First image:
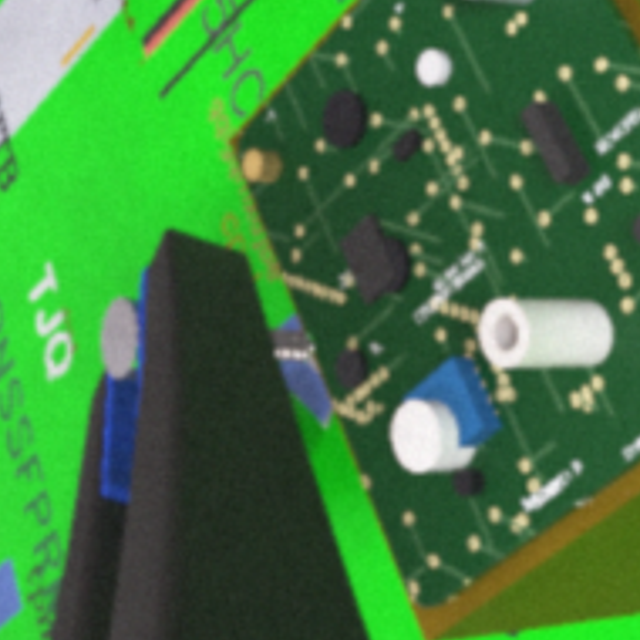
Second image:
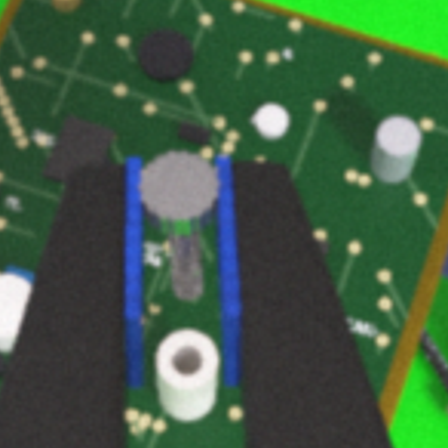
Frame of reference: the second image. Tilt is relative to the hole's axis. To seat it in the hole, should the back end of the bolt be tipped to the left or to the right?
right
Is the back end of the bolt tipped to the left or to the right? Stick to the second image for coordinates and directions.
left
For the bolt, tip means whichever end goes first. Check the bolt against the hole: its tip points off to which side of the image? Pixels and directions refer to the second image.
Right
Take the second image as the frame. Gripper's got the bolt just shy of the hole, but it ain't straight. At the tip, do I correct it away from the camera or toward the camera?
Away
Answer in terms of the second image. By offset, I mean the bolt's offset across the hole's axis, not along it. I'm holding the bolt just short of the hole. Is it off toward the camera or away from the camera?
It's off toward the camera.
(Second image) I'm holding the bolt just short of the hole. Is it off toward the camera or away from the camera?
It's off toward the camera.
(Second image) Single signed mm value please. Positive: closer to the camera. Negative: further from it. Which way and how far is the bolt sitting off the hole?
1.9
